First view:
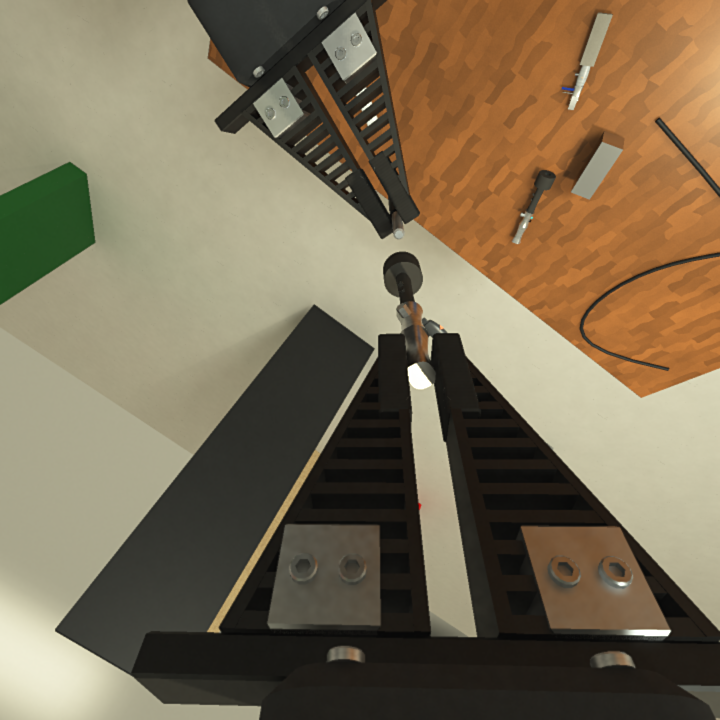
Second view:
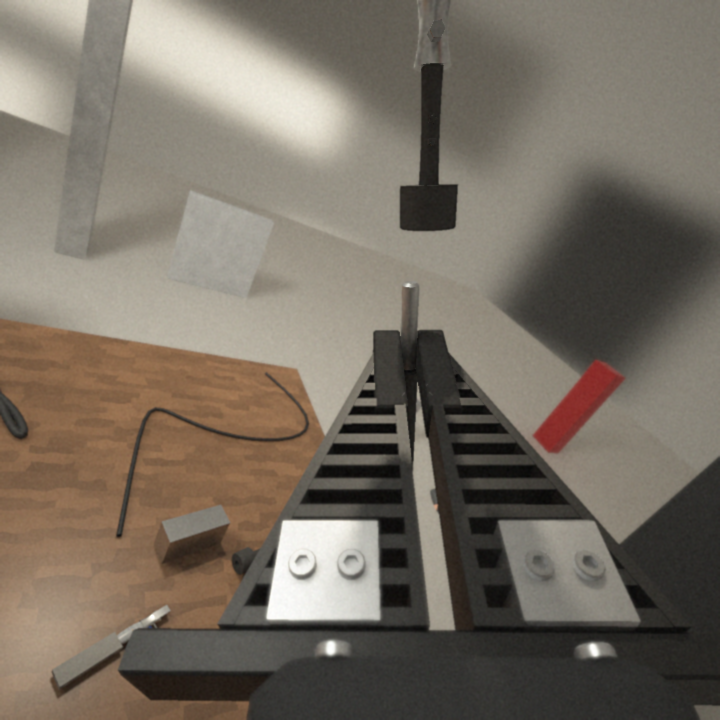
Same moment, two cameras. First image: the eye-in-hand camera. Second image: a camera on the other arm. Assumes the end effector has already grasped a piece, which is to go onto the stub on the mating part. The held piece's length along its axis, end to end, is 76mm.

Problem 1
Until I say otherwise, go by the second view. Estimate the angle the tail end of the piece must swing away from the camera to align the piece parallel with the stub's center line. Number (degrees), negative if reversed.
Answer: -1
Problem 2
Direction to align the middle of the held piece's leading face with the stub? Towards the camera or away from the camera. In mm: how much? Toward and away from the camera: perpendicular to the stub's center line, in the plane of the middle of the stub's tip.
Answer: towards, 10 mm
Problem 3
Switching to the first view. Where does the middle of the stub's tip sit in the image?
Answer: [399, 234]
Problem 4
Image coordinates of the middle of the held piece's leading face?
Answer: [401, 268]
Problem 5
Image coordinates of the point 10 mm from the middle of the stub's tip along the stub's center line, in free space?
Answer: [400, 242]
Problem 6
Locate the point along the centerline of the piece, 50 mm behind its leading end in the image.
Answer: [412, 329]
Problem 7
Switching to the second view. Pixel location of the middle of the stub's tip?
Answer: [410, 282]
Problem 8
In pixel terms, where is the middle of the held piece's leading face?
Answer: [427, 228]
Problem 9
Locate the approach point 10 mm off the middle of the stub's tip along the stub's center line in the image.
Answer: [412, 246]
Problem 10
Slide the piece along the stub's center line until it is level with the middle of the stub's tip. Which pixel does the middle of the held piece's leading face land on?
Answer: [424, 274]
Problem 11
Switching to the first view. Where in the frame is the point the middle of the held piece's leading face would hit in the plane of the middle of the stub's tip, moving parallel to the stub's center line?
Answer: [399, 256]
